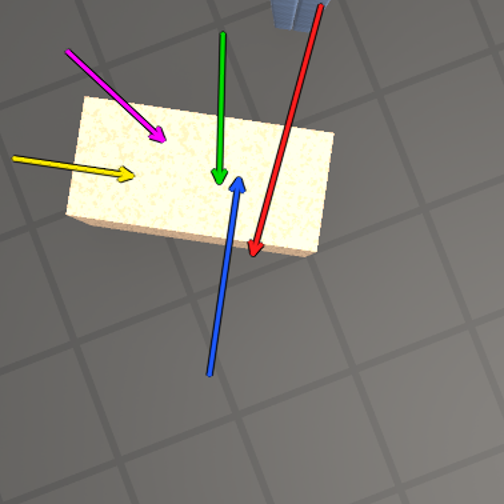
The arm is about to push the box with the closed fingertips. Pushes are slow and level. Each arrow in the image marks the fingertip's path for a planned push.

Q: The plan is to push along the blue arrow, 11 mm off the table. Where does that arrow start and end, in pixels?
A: From (209, 374) to (238, 179)

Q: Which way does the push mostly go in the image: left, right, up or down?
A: up

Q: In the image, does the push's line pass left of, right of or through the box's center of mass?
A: Right of it

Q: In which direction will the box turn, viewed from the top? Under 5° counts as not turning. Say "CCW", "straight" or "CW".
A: CCW
